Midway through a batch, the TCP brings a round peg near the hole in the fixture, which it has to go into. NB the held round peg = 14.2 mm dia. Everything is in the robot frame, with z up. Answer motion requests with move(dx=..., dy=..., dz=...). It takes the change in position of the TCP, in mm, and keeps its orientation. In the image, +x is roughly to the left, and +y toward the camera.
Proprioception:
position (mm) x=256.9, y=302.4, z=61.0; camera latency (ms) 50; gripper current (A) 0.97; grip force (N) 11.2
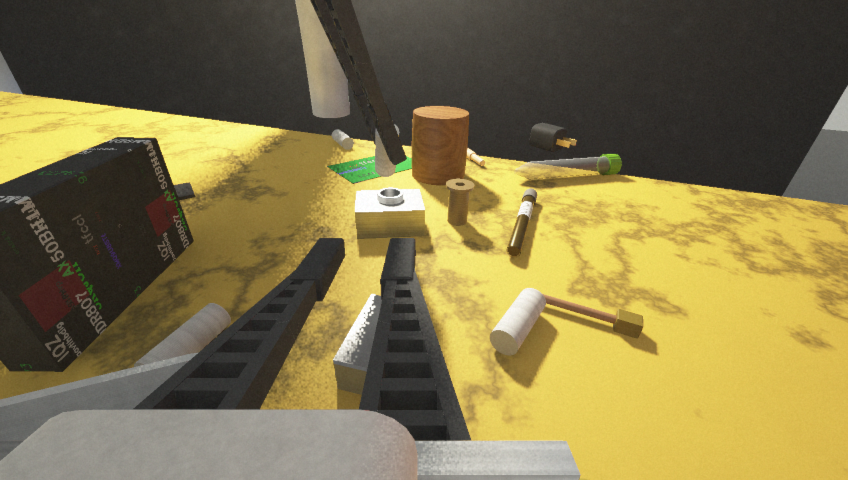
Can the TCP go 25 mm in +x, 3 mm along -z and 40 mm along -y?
move(dx=25.0, dy=-40.0, dz=-3.0)
